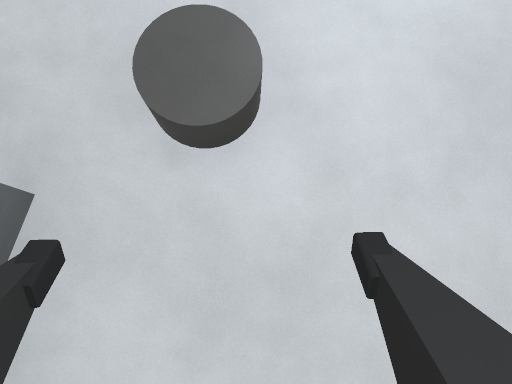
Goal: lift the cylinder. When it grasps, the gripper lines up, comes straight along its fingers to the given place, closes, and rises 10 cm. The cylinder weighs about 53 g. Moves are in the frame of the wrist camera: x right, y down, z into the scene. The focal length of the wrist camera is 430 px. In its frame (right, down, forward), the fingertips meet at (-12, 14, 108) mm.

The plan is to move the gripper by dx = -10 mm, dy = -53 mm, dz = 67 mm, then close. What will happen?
It's held firmly, and lifts cleanly.

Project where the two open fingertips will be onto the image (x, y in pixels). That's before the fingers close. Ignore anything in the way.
(113, 96) and (291, 93)
